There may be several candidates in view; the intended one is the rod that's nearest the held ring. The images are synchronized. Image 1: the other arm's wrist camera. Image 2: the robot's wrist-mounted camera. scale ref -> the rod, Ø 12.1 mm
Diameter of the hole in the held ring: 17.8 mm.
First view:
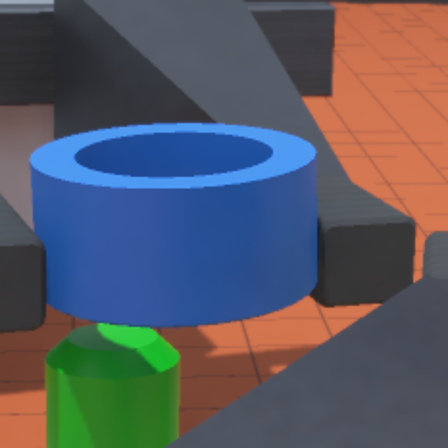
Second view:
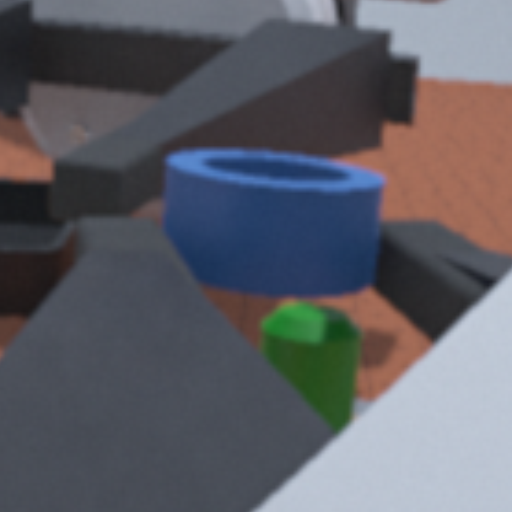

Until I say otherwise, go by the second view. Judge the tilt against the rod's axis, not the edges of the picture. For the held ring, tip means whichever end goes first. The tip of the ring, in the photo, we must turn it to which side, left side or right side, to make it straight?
right
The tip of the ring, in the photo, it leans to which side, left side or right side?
left
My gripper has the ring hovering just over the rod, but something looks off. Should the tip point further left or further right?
Further right.
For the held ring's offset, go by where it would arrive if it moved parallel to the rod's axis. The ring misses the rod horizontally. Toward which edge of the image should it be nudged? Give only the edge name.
right
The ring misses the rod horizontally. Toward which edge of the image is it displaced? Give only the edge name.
left
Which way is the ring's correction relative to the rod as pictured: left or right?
Right
